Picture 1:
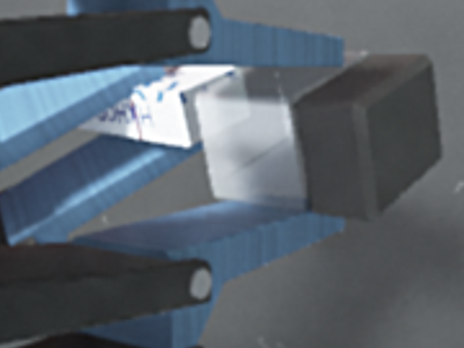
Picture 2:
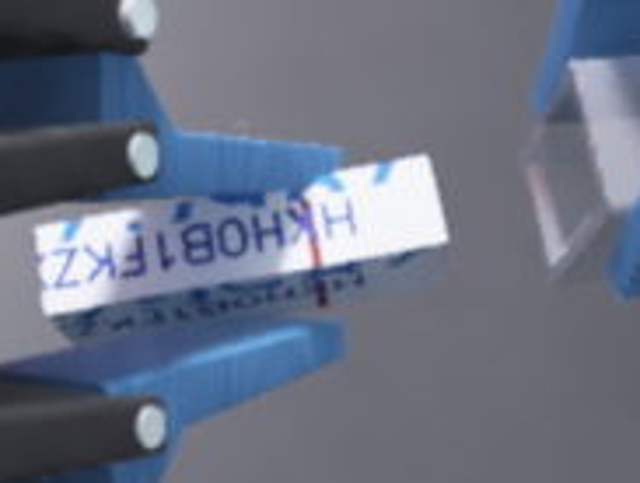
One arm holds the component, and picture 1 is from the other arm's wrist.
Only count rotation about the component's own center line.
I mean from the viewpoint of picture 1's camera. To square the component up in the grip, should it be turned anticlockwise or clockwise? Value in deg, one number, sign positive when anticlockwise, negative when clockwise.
24
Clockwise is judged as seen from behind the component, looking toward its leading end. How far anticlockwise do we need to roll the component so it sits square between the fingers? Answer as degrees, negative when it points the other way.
-24
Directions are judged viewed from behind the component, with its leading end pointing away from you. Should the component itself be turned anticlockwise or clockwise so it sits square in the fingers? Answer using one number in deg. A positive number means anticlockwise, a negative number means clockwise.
-24
